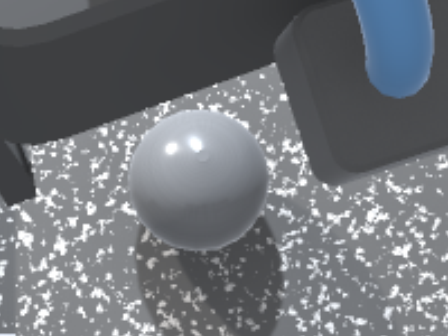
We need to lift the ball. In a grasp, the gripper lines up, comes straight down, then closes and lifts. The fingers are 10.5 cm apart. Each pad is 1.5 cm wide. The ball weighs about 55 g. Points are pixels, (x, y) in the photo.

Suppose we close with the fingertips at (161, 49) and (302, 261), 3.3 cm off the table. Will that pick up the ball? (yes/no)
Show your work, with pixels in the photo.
Way in: clear.
The fingers overlap it by 2.1 cm from their tips.
Width at the pads: 5.1 cm
Once gripped, the pads press on it about 20° from head-on.
Weight: about 55 g
Center of mass: (198, 180), 1.6 cm horizontally from the middle of where it's gripped
The pads can hold that.
Answer: yes
